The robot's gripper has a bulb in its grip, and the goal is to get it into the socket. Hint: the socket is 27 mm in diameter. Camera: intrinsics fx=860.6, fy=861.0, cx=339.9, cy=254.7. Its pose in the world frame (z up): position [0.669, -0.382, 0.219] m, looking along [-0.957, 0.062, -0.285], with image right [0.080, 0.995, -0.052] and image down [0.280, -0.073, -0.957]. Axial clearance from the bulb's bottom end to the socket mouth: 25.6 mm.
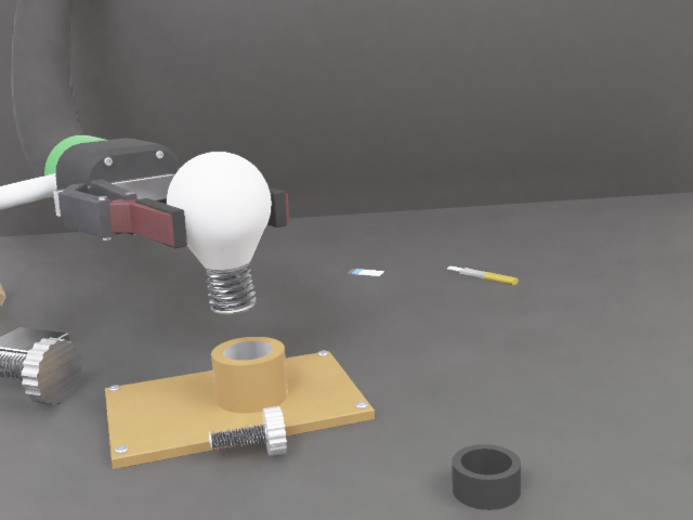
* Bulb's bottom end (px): (233, 306)
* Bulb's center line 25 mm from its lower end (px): (227, 263)
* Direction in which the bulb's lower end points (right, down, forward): [0.09, 0.95, 0.31]
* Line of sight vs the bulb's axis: 69 degrees
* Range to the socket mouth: 48.4 cm
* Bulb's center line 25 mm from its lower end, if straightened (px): (229, 262)
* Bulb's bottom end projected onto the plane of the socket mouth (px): (237, 349)

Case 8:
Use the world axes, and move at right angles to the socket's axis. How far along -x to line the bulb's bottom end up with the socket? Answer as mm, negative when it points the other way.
-3

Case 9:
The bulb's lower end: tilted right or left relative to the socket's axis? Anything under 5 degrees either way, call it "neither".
neither

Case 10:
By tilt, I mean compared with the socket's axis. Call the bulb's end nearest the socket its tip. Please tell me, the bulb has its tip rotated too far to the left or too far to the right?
Too far to the right.

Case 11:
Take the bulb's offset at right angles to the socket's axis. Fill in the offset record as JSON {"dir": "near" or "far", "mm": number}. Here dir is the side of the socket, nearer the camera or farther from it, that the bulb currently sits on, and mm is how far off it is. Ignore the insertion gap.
{"dir": "far", "mm": 3}

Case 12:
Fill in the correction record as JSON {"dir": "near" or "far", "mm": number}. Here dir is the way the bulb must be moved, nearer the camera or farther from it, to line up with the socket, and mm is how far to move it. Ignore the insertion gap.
{"dir": "near", "mm": 3}

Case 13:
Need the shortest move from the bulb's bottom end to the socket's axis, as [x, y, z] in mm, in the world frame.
[2.6, 5.8, 0.0]

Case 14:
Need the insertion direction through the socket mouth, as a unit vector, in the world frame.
[0.00, 0.00, -1.00]
